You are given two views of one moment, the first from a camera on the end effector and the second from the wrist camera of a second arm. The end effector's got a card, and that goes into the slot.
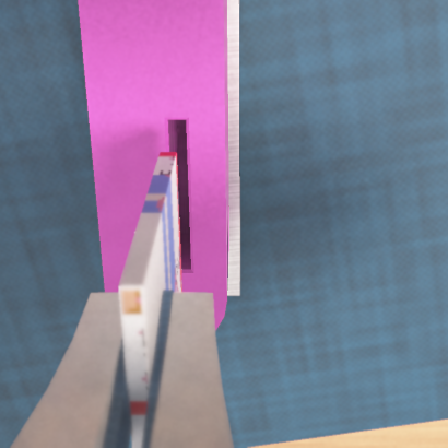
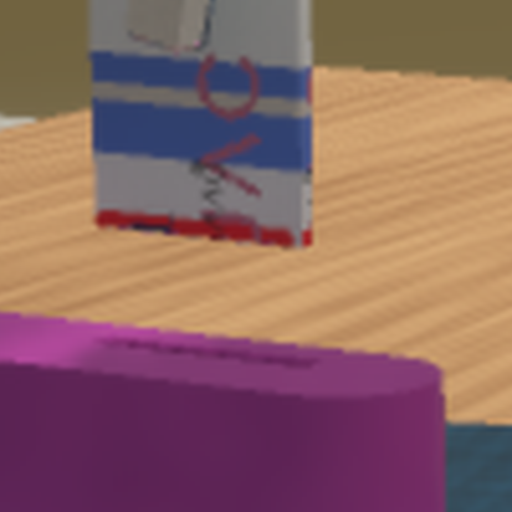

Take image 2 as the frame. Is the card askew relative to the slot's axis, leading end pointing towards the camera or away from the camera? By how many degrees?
0.3° away

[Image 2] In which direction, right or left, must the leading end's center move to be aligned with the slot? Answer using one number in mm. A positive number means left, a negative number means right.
0

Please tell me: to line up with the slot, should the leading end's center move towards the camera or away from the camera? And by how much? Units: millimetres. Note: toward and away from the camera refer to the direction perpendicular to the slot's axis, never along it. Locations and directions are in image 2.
0 mm

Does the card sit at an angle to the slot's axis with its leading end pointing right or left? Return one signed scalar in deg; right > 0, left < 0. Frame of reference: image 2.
-0.4
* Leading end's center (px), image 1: (172, 235)
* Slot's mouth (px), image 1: (179, 199)
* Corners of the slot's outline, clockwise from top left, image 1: (167, 120), (185, 120), (191, 270), (174, 270)
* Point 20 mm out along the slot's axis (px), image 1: (166, 266)
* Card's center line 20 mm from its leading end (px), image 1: (154, 322)
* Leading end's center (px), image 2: (203, 236)
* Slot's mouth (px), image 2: (206, 351)
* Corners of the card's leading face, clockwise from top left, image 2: (95, 227), (107, 223), (313, 246), (302, 249)
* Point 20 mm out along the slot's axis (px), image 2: (200, 152)
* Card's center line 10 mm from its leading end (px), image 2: (201, 136)
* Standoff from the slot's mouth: 12 mm
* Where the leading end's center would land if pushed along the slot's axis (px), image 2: (206, 351)
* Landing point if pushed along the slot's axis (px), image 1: (179, 199)
